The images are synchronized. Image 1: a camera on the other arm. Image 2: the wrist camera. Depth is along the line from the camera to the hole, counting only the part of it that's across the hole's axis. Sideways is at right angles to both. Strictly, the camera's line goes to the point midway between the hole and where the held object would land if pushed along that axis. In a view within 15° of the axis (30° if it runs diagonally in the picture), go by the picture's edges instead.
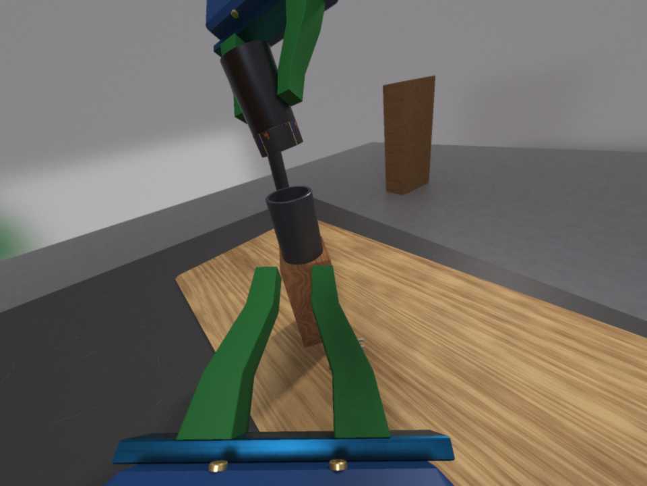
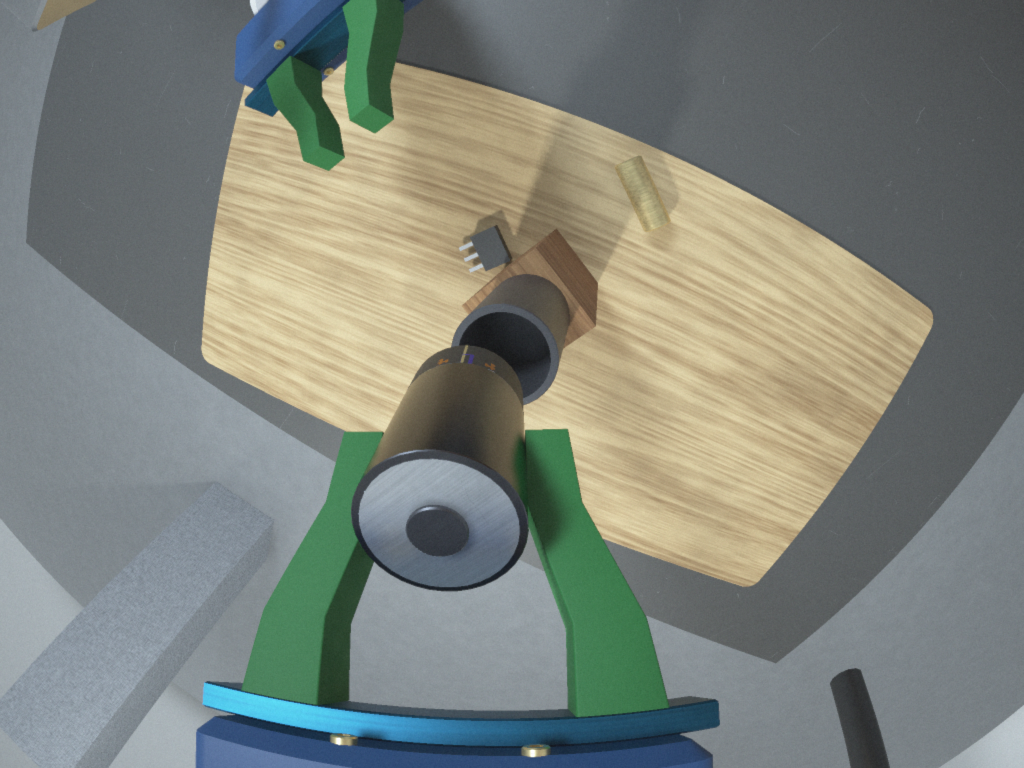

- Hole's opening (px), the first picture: (288, 193)
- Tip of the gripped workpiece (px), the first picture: (282, 149)
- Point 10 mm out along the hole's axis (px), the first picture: (285, 182)
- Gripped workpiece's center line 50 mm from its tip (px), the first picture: (252, 72)
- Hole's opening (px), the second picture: (503, 357)
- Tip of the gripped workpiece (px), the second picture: (466, 399)
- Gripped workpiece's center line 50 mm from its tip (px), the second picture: (444, 496)
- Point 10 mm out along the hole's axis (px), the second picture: (497, 367)
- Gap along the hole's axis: 34.5 mm
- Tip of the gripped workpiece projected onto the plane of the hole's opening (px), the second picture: (491, 359)
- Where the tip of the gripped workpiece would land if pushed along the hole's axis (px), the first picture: (293, 193)

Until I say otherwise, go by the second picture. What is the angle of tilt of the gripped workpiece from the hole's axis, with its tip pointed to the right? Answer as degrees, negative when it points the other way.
-7.6

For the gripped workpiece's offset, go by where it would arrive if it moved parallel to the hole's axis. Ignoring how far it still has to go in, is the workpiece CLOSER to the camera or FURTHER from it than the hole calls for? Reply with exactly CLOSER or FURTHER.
FURTHER

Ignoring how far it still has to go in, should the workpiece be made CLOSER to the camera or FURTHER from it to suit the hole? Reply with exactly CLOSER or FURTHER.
CLOSER

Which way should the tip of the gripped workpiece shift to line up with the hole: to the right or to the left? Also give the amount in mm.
Right, 3.4 mm

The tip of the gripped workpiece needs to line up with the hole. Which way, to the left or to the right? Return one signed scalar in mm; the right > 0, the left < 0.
3.4

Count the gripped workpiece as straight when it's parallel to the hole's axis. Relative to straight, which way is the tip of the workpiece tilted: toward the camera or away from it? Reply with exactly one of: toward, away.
away

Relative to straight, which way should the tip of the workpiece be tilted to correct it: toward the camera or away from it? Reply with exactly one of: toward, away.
toward

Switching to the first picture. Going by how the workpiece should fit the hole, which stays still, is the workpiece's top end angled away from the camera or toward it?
The top end is angled 4.8 degrees away from the camera.

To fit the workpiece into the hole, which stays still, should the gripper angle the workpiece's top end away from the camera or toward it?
Angle the top end 4.8 degrees toward the camera.

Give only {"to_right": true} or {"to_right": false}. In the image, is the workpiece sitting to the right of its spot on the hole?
{"to_right": true}

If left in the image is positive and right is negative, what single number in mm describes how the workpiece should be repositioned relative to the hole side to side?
+3.8 mm
